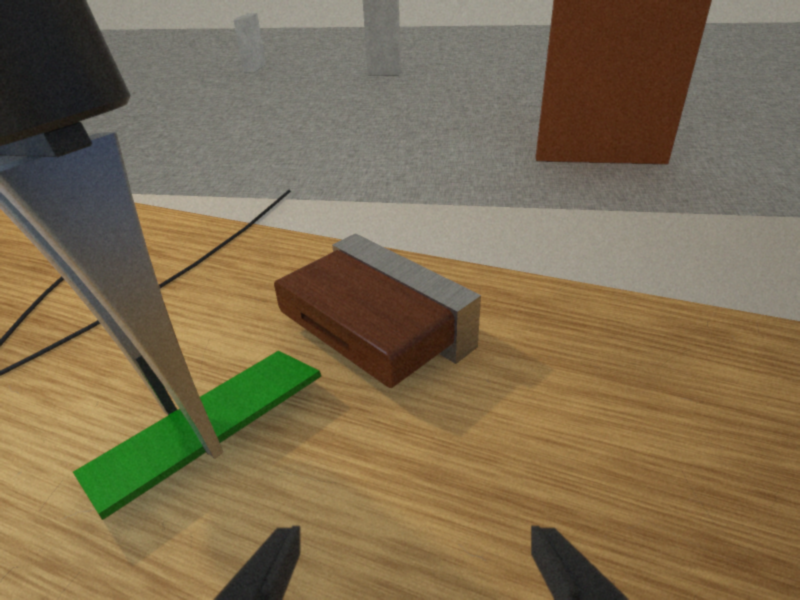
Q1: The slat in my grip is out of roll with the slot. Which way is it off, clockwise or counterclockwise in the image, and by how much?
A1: Counterclockwise, by 14°.
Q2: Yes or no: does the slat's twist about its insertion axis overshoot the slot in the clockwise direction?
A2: No
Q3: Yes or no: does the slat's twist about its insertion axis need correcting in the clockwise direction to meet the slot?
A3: Yes
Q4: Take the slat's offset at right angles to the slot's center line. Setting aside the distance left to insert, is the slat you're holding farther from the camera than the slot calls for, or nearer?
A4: Farther
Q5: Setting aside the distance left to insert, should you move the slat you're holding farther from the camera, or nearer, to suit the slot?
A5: Nearer
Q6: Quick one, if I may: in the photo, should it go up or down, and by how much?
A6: Up, 6.8 mm
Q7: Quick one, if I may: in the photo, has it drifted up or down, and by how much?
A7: Down, 6.8 mm
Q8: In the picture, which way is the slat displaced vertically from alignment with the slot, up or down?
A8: Down
